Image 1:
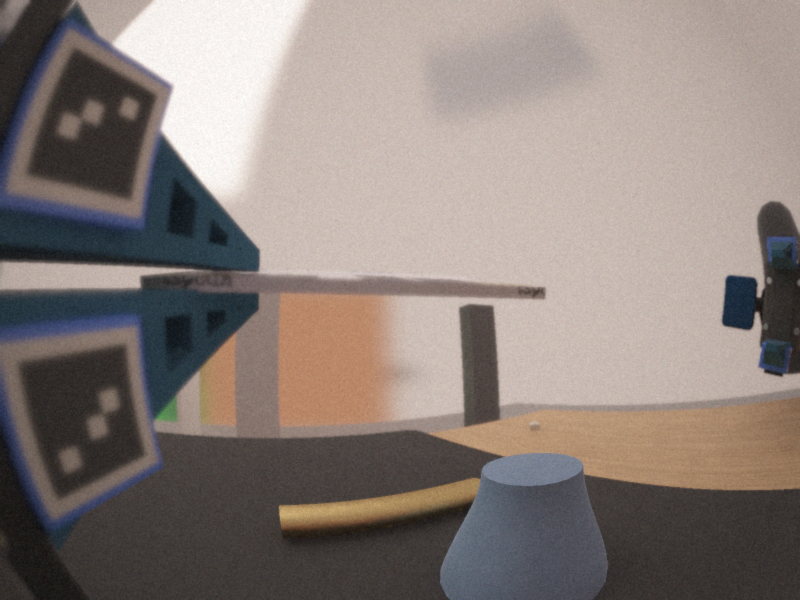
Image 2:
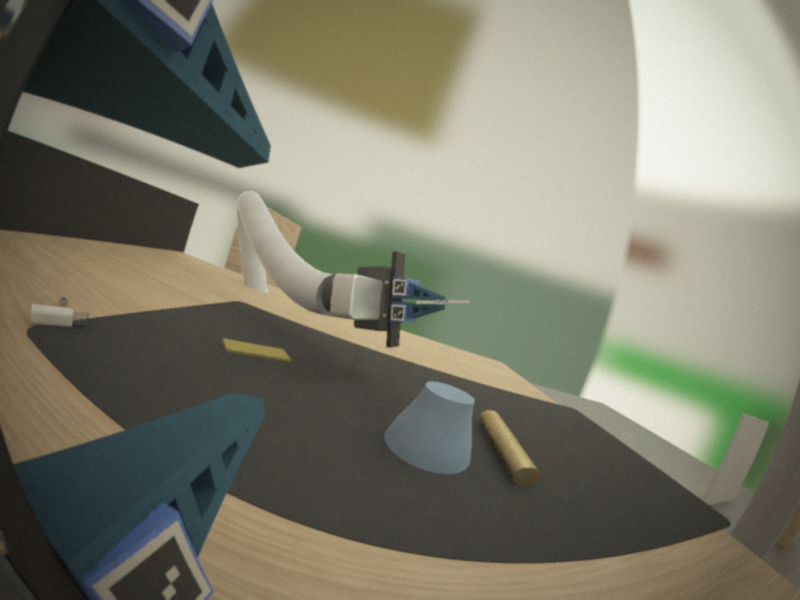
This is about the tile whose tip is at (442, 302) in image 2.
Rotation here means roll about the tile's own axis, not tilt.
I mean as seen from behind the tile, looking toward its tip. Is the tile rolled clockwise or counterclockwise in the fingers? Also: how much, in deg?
4° clockwise
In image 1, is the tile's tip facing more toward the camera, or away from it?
away
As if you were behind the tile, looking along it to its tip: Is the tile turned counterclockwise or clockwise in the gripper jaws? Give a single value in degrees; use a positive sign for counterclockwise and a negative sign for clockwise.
-4
